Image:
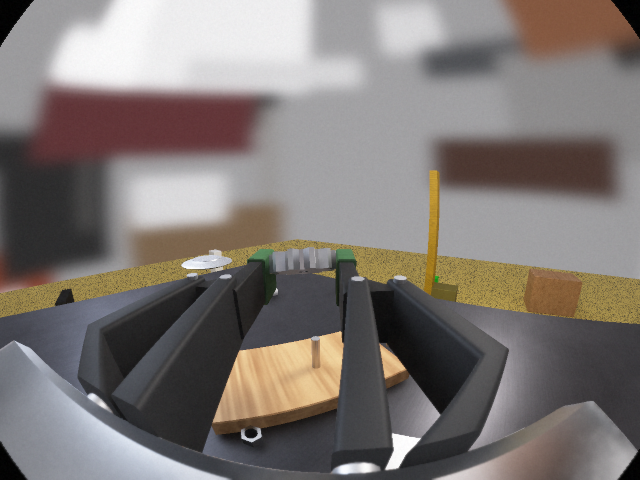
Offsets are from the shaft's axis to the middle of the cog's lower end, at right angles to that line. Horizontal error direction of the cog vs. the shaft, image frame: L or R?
L
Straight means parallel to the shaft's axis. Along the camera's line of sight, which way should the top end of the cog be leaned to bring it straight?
Toward the camera
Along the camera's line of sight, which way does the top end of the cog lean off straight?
Away from the camera
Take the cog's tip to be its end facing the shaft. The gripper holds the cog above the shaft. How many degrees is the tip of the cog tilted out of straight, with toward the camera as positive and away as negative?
+21°
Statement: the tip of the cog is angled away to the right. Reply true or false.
true
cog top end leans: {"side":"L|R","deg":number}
{"side":"L","deg":3}
